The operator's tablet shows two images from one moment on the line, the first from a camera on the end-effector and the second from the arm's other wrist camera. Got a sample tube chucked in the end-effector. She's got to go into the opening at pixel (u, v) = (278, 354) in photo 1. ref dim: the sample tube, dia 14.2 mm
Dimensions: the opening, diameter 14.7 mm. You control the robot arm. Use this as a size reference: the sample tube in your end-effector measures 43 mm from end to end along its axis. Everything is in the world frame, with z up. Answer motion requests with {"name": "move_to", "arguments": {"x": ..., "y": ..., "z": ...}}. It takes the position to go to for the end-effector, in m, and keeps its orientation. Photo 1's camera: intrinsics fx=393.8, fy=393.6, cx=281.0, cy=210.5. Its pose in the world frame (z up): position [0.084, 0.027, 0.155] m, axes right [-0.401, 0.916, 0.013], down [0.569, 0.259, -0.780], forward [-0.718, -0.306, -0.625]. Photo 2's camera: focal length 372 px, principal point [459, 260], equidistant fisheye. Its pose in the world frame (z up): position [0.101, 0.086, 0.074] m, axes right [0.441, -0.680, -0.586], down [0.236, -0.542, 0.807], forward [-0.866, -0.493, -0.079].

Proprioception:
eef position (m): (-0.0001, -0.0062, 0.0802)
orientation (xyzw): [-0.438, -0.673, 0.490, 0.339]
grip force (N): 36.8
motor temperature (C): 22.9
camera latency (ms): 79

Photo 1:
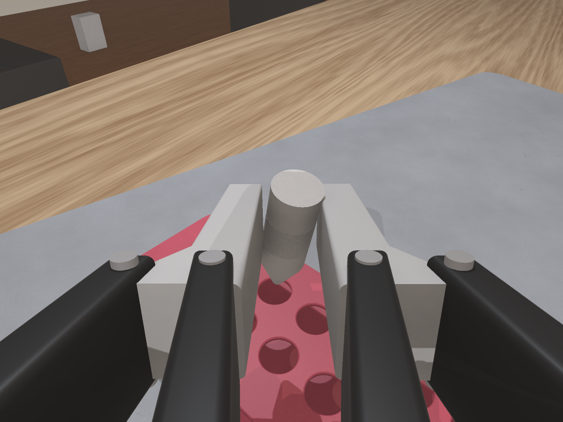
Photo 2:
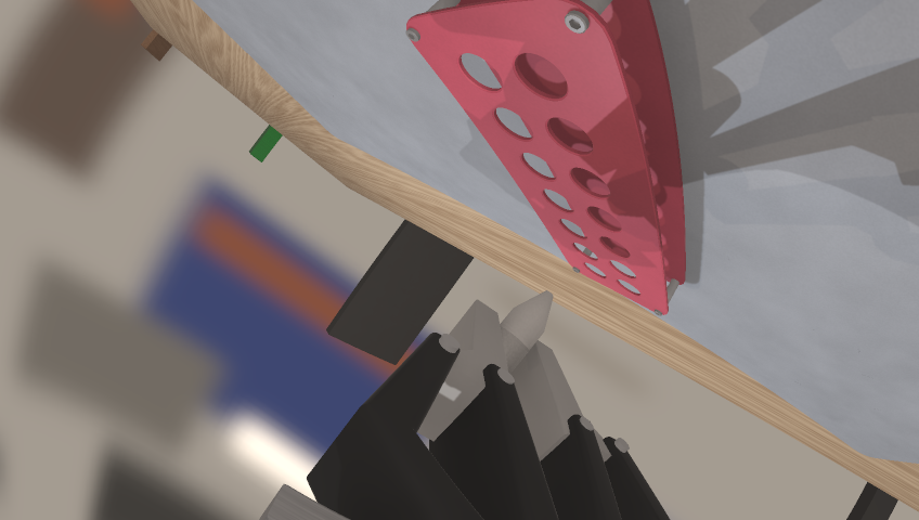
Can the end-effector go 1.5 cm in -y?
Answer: {"name": "move_to", "arguments": {"x": -0.0001, "y": -0.0212, "z": 0.0802}}
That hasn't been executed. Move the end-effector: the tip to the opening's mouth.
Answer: {"name": "move_to", "arguments": {"x": 0.0066, "y": -0.0024, "z": 0.0474}}
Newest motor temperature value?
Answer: 22.9 C
